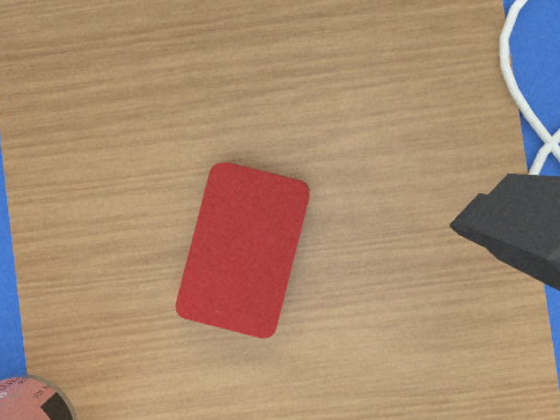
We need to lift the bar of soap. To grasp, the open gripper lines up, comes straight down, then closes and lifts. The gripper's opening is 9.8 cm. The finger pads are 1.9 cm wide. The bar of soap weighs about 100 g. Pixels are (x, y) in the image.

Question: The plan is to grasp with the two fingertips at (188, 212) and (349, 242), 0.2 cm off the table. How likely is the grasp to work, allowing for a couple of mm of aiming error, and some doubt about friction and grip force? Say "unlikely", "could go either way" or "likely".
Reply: likely
